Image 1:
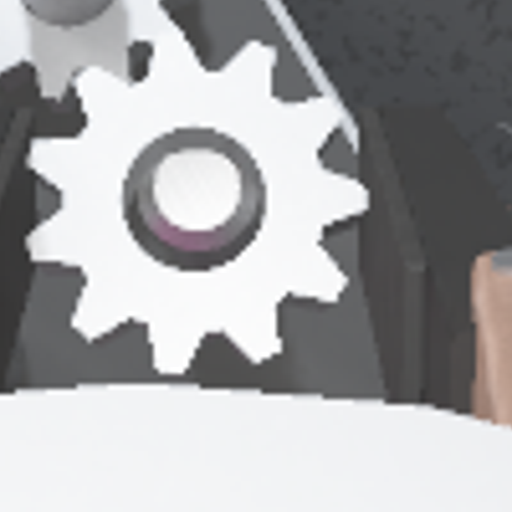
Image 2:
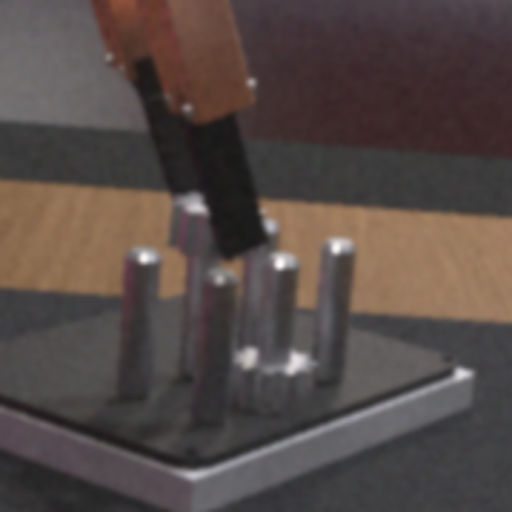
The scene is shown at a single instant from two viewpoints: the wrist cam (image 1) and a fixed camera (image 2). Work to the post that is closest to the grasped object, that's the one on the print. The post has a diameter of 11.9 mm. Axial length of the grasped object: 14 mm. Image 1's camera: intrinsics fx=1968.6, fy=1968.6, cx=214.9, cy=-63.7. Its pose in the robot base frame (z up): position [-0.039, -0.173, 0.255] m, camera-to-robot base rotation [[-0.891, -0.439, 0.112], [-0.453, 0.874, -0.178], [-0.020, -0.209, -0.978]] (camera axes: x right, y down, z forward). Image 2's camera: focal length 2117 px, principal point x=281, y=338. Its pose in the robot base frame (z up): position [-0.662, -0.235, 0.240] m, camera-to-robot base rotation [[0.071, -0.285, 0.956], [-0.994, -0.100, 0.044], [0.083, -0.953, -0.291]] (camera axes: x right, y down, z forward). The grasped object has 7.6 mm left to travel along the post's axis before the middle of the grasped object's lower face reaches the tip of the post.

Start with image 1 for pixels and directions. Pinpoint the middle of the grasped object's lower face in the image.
x=195, y=217
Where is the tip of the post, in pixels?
x=197, y=187
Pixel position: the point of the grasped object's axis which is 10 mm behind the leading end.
x=194, y=204
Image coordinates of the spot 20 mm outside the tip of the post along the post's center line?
x=190, y=167
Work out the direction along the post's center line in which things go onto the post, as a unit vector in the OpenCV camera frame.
[0.02, 0.21, 0.98]
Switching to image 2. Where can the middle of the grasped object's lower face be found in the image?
x=213, y=249
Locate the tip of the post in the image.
x=221, y=272
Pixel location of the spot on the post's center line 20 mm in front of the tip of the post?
x=226, y=210
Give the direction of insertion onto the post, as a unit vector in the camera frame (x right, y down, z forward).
[-0.08, 0.95, 0.29]
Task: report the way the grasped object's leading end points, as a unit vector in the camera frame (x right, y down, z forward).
[-0.13, 0.95, 0.29]
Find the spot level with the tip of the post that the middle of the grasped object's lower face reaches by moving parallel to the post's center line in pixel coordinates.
x=211, y=273
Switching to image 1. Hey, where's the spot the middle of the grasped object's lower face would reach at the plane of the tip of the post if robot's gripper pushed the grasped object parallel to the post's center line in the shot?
x=198, y=223
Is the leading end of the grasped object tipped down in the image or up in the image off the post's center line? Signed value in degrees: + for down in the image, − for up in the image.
+2.6
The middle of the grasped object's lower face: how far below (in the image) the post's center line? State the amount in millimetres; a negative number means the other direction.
+3
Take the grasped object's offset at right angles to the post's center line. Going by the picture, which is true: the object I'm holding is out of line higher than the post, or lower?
lower
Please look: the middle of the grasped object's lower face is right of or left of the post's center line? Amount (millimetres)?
0 mm
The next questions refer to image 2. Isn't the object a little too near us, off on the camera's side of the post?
Yes
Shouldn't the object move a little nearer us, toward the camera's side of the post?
No
